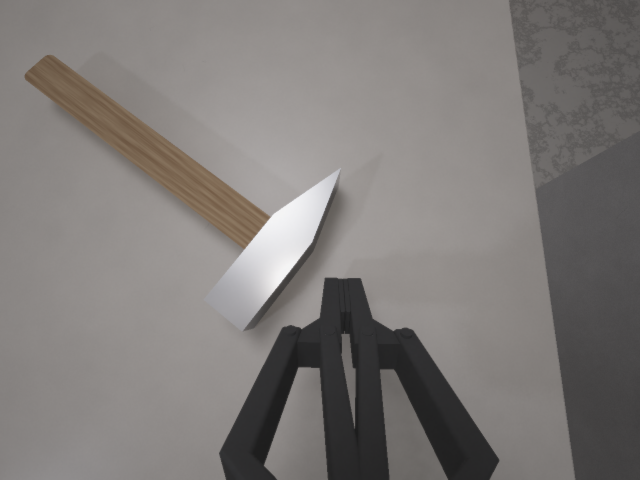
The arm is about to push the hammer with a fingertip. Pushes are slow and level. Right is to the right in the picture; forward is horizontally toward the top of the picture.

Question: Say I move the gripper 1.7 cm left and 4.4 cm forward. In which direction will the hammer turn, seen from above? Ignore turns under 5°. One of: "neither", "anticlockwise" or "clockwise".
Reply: anticlockwise

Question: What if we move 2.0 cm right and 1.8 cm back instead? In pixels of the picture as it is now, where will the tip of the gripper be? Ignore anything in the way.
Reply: (382, 323)

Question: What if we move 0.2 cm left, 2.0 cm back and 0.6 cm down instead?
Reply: (338, 328)
